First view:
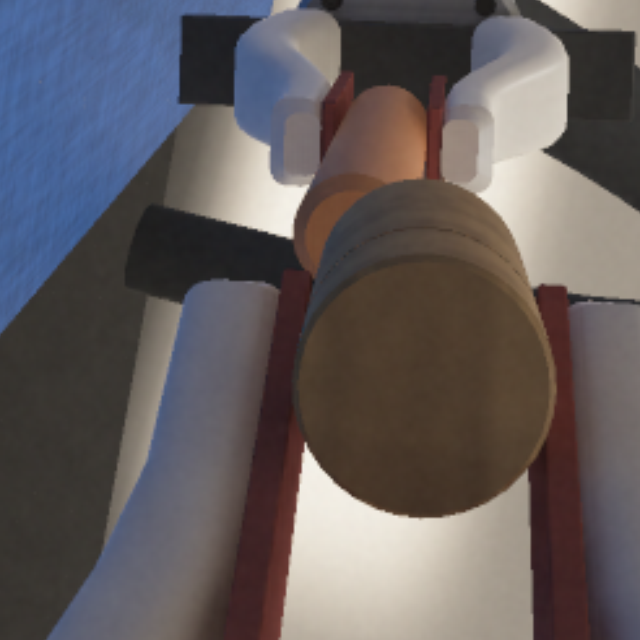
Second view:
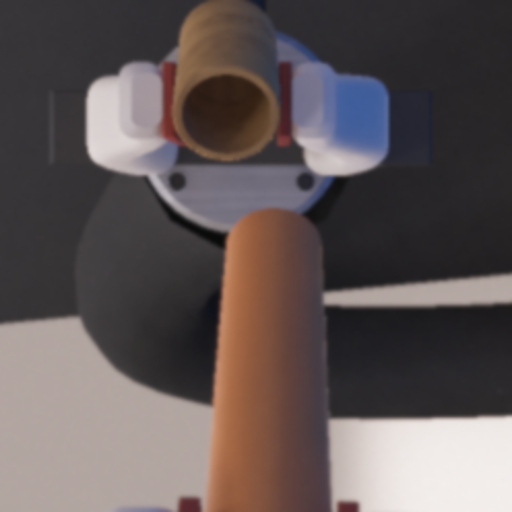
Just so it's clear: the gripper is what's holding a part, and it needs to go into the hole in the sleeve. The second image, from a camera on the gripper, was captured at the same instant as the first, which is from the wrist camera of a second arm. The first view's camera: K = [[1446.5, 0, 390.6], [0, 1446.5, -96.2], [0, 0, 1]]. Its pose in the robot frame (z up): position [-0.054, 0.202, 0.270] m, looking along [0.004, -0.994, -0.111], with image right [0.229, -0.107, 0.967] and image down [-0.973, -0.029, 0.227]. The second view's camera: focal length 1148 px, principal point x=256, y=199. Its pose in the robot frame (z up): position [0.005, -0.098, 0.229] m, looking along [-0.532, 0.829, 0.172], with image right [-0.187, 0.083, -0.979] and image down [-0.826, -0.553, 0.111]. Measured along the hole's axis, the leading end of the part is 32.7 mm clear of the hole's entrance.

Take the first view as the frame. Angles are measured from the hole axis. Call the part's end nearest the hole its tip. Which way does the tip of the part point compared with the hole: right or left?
Left
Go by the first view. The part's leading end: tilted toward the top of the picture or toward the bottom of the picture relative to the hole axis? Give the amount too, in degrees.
down, 1°
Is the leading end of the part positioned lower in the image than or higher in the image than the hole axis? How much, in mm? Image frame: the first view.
lower, 3.4 mm
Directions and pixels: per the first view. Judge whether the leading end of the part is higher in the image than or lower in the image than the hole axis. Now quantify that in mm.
lower, 3.4 mm
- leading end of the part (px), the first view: x=352, y=237
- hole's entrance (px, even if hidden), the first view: x=420, y=280
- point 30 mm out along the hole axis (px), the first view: x=418, y=212
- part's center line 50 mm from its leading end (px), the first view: x=377, y=154
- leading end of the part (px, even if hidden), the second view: x=274, y=241
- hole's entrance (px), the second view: x=226, y=114
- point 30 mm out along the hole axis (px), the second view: x=224, y=210
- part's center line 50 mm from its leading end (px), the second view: x=269, y=489
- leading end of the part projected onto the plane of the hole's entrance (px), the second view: x=269, y=133
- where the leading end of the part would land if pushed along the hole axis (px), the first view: x=337, y=318
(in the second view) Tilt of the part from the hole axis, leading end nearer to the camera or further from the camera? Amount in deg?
further, 1°
